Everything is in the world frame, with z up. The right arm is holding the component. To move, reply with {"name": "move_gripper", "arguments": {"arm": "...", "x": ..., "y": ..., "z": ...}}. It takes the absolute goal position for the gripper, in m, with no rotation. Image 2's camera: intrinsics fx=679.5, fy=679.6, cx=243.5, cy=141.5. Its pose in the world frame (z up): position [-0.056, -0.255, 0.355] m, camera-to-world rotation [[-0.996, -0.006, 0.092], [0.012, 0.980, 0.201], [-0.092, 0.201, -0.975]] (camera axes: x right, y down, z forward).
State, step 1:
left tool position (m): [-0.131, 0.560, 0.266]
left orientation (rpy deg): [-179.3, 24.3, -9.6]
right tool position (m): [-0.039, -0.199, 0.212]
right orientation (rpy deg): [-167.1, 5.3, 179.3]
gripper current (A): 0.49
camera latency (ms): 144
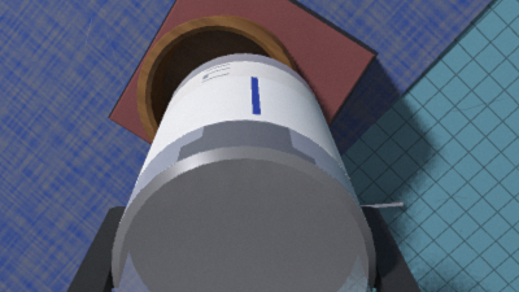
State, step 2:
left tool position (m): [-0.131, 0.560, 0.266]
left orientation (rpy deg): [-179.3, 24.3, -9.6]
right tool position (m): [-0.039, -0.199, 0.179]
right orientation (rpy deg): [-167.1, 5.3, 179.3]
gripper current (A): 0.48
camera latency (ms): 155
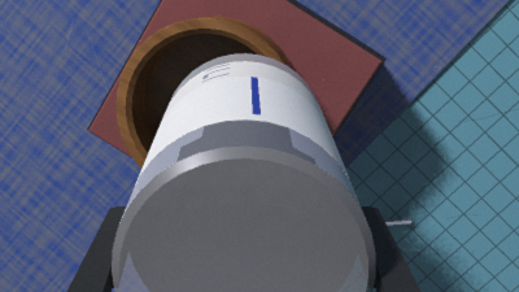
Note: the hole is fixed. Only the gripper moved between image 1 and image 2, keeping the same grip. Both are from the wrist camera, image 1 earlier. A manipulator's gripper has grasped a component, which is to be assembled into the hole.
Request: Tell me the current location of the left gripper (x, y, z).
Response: [-0.131, 0.560, 0.266]

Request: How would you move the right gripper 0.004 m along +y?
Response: {"name": "move_gripper", "arguments": {"arm": "right", "x": -0.039, "y": -0.195, "z": 0.179}}

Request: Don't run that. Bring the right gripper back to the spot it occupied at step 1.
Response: {"name": "move_gripper", "arguments": {"arm": "right", "x": -0.039, "y": -0.199, "z": 0.212}}
